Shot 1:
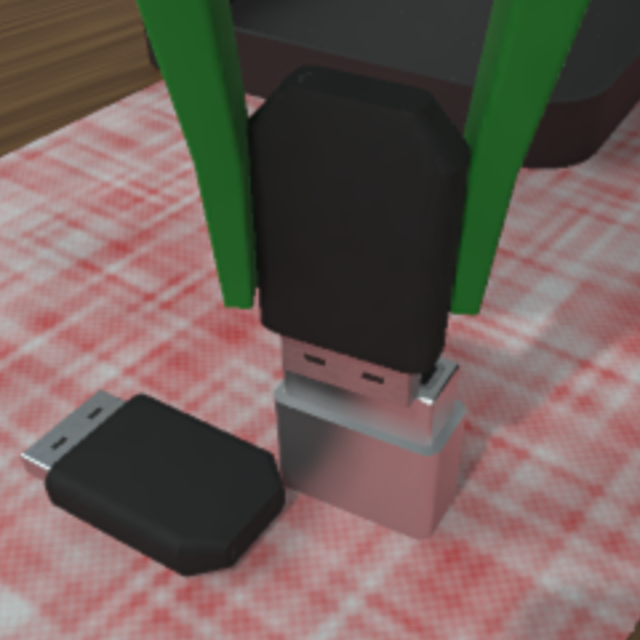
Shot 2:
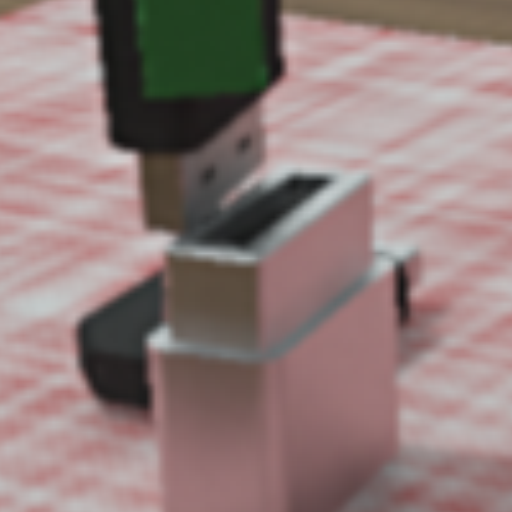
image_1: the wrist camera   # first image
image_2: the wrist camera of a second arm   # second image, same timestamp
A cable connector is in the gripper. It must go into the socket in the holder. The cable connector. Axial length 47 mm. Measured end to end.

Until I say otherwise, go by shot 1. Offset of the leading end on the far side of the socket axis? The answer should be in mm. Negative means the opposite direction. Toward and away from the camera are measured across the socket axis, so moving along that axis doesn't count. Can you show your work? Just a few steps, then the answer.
Shot 1: leading end at (349, 379), socket at (369, 355)
Shot 2: leading end at (207, 196), socket at (270, 208)
Let g be the gap along the axis, d the offset away from shot 1's camera, and s the offset to the right in shot 1
s ≈ -3.2 mm
In shot 1 it looks -3.8 mm out along the axis: 0.77 g + 0.64 d + 0.01 s = -3.8
In shot 2 it looks -6.5 mm across the axis (right is positive): 1.0 d + 0.01 s = -6.5
Solving: g = 0.5 mm, d = -6.5 mm
Answer: -6.5
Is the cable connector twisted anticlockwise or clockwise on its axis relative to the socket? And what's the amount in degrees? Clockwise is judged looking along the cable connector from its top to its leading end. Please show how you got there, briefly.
Across its leading end, its midline runs from (287, 359) to (414, 400)
Matched to the socket, that would run from (289, 356) to (412, 403)
So it's rolled about 4° anticlockwise
Answer: 4° anticlockwise
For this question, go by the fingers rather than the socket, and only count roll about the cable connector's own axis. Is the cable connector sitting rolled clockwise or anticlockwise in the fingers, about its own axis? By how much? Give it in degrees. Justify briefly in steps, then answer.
Across its leading end, its midline runs from (287, 359) to (414, 400)
Square in the fingers, that would run from (280, 377) to (419, 381)
So it's rolled about 23° clockwise
Answer: 23° clockwise
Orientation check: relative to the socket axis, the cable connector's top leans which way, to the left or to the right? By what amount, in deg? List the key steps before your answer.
Leading end at (349, 379)
30 mm back along its center line: (354, 212)
If it were straight, that would be at (348, 210)
The difference has a component of 5.8 px to the right
At about 7.44 px/mm, that's 5.8 / 7.44 = 0.8 mm
Its top leans asin(0.8 / 30) = 2° that way, so its leading end points to the left
Answer: 2° right
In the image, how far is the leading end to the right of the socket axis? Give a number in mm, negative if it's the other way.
-3.2
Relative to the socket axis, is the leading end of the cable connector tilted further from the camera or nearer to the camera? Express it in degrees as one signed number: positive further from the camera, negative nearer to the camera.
1
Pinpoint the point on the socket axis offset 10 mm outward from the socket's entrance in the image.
(370, 306)
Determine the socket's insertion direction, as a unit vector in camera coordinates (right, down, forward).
[0.01, 0.67, 0.74]
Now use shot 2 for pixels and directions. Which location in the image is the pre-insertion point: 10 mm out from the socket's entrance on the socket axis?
(265, 114)
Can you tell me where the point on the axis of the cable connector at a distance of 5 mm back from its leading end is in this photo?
(203, 151)
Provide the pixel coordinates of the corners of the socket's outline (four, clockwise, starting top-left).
(194, 240), (292, 172), (341, 177), (247, 247)
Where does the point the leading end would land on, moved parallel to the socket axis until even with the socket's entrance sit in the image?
(207, 201)
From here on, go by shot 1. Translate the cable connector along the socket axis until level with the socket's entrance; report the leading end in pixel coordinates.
(349, 381)
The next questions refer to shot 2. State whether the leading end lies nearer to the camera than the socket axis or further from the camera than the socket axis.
Further
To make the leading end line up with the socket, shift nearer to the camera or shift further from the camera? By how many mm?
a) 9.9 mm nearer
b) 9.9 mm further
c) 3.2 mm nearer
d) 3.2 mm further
c
